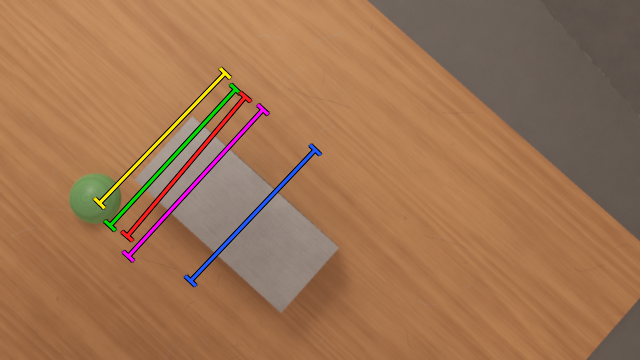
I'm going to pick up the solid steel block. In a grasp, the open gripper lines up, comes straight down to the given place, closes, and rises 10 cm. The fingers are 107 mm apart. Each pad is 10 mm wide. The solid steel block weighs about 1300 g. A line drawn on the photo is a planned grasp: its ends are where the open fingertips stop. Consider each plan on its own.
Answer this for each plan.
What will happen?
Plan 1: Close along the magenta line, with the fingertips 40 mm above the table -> The fingers miss it, and close on air.
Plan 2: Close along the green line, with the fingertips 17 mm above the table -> It swings in the fingers, since they grip too far from its center of mass.
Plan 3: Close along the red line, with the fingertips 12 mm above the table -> It swings in the fingers, since they grip too far from its center of mass.
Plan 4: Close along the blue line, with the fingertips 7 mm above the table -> It's held firmly, and lifts cleanly.
